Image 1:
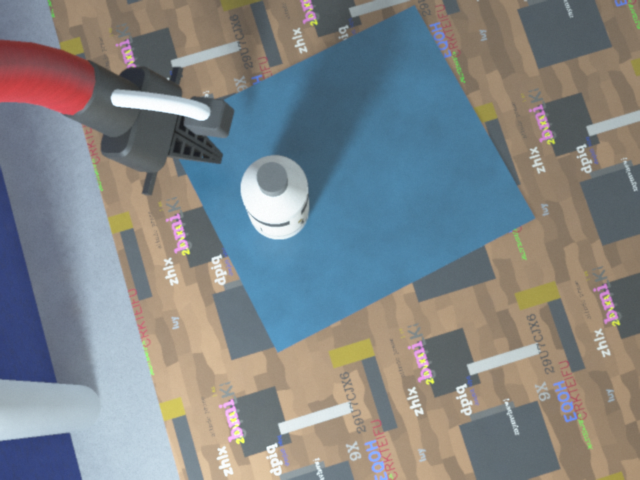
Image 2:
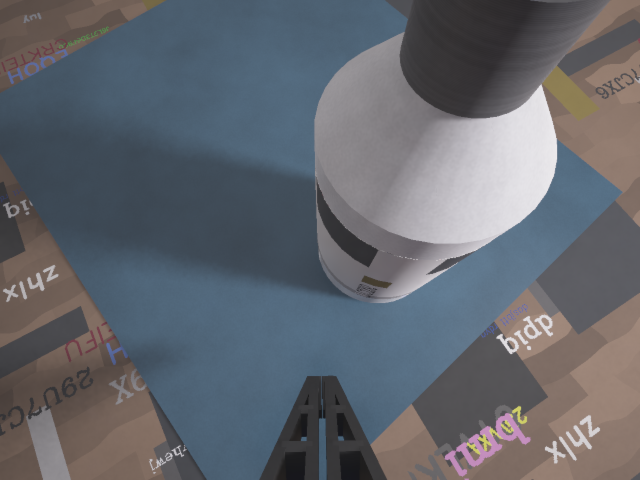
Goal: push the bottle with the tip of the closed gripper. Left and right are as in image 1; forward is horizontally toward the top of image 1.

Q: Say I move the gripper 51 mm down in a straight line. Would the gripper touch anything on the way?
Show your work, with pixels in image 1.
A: Path of the gripper's tip: (220, 159) to (225, 170)
Height above the table: 44 mm to -7 mm
After 44 mm, a finger hits the table at (222, 173).
Answer: Yes
